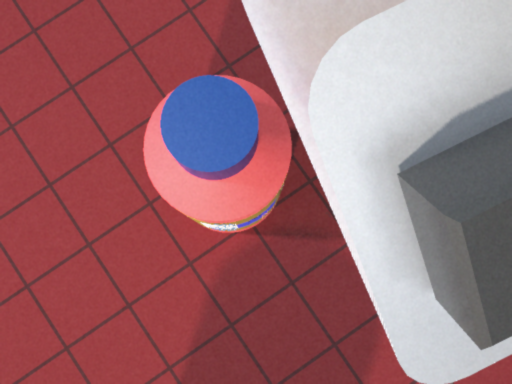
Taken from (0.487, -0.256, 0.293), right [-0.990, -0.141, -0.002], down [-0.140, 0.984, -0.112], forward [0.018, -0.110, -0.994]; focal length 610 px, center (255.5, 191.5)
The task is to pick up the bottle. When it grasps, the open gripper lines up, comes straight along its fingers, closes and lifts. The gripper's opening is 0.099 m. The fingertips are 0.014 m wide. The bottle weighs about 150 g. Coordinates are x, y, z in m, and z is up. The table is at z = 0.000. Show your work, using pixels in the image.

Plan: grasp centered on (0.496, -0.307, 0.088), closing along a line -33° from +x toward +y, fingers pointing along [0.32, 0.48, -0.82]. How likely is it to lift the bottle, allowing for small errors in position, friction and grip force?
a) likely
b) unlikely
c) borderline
Open fingertips: (145, 16) and (361, 203)
Their height above the table: 0.088 m
Way in: clear.
The fingers overlap it by 0.008 m from their tips.
They meet a corner or a slope.
That's too steep for friction to hold.
Answer: b
